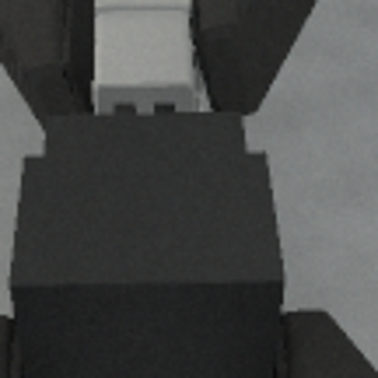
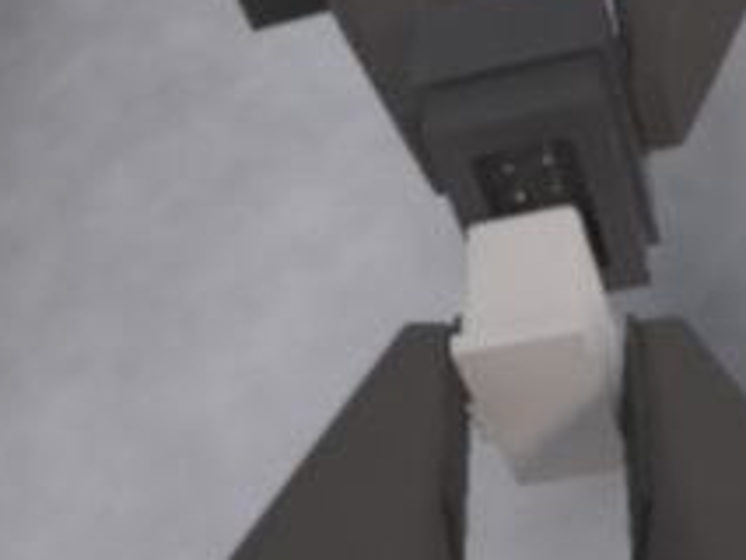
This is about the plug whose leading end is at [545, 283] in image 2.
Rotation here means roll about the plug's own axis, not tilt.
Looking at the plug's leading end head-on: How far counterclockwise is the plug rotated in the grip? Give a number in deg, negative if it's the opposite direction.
-14

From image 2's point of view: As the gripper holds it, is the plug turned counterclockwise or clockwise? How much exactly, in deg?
counterclockwise, 14 deg

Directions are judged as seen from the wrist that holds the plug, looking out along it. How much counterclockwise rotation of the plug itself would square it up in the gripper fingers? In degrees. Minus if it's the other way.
-14

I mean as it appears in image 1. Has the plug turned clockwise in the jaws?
yes

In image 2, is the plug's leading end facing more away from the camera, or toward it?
away
